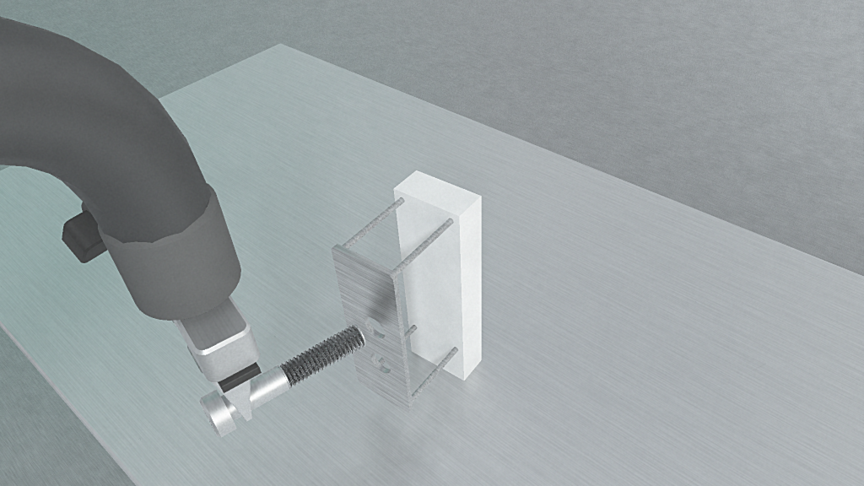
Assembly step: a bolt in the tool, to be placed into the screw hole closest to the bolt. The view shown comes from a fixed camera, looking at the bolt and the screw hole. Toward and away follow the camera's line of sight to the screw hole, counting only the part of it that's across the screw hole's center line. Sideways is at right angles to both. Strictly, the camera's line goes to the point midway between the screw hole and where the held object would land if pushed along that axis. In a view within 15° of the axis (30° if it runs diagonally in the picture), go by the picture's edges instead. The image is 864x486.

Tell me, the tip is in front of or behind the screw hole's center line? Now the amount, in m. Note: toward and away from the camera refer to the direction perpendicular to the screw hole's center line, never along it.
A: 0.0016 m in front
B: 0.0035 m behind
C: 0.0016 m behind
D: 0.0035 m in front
B
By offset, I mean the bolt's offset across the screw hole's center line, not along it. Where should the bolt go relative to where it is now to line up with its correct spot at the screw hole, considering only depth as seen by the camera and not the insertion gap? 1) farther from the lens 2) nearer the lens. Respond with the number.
2
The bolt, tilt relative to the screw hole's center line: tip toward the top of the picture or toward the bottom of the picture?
down
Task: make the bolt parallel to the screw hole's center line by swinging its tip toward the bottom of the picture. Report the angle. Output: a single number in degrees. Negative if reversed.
-15
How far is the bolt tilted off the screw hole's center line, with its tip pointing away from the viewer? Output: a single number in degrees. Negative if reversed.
-10
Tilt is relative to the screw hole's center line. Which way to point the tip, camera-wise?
Away from the camera.
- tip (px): (359, 334)
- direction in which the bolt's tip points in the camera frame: [0.81, -0.42, 0.41]
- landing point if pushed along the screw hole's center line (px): (369, 325)
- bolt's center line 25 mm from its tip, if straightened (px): (337, 356)
